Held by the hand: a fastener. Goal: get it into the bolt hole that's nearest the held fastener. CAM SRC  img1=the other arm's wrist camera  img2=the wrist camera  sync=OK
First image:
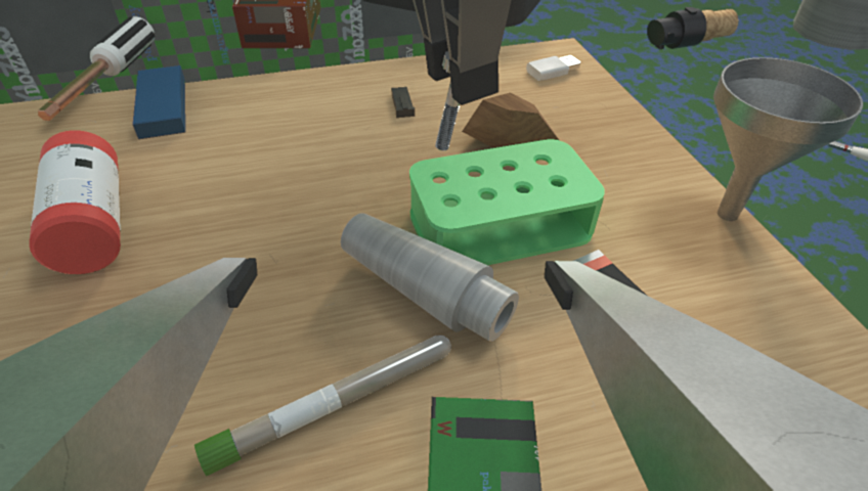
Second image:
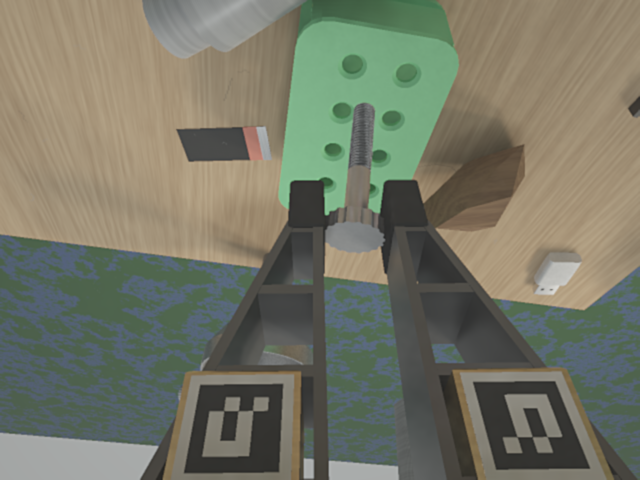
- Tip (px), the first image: [441, 147]
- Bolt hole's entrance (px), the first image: [450, 200]
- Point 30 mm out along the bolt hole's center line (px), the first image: [453, 144]
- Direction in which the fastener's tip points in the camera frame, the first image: [-0.19, 0.70, 0.69]
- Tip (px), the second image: [364, 110]
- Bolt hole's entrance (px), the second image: [352, 66]
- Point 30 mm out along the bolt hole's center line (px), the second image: [353, 125]
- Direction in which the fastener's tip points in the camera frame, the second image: [0.11, -0.87, 0.49]
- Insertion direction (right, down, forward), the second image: [0.04, -0.78, 0.62]
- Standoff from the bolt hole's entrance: 0.0282 m
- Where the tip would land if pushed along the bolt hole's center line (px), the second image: [362, 55]
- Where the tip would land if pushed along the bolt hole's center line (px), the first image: [440, 199]
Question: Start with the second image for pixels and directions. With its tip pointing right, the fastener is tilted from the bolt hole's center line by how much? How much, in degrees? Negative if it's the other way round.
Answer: 5.0
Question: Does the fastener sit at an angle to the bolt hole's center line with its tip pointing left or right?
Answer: Right
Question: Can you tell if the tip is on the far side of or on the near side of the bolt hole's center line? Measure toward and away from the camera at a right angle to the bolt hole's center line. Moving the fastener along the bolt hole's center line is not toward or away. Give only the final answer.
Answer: Near side
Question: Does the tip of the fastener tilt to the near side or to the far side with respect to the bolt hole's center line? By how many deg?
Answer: Near side, 8.8 degrees
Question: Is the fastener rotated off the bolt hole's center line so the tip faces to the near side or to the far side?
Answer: Near side
